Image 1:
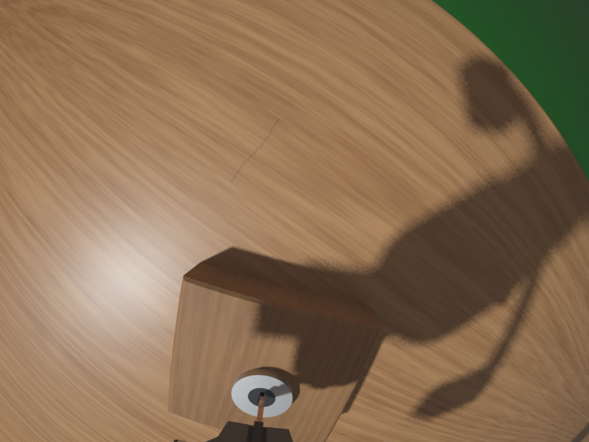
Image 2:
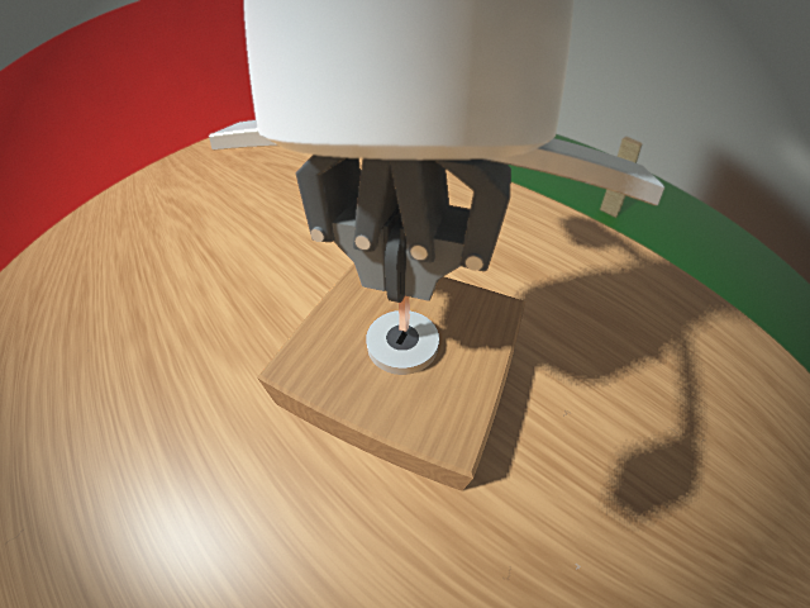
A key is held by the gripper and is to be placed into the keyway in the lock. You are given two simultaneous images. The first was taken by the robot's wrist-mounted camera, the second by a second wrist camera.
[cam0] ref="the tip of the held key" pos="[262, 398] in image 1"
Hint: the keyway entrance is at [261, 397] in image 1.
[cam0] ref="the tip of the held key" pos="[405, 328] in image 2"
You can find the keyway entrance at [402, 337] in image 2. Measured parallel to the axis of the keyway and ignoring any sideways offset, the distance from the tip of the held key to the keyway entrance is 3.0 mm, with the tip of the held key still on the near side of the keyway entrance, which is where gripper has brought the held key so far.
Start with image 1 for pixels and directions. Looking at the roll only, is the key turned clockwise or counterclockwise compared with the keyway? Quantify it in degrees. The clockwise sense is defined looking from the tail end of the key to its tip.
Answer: Counterclockwise, 7°
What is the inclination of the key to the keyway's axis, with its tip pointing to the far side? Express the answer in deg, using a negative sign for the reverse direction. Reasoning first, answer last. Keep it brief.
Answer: If it were straight, the key would be seen about 43° from end-on
It's seen about 43° from end-on
Its tail end leans 43 - 43 = 0°
So: 0
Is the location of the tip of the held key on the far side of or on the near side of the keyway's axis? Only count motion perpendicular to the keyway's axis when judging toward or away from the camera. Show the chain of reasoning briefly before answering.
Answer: Image 1: tip at [262, 398], keyway at [261, 397]
Image 2: tip at [405, 328], keyway at [402, 337]
Let g be the gap along the axis, d the offset away from image 1's camera, and s the offset to the right in image 1
s ≈ 0.4 mm
In image 1 it looks 0.2 mm out along the axis: 0.68 g + 0.73 d = 0.2
In image 2 it looks 3.7 mm out along the axis: 0.62 g - 0.75 d - 0.25 s = 3.7
Solving: g = 3.0 mm, d = -2.6 mm
So: Near side
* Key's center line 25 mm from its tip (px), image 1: [257, 435]
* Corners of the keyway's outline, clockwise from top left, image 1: [260, 391], [266, 392], [262, 403], [257, 402]
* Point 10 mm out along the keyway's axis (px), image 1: [259, 411]
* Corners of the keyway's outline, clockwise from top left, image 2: [403, 329], [409, 331], [401, 345], [395, 343]
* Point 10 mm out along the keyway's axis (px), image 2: [402, 321]
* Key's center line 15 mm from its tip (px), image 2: [405, 302]
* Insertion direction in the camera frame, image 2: [0.01, 0.70, 0.72]
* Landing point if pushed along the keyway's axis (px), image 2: [405, 332]
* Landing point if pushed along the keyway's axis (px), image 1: [262, 394]
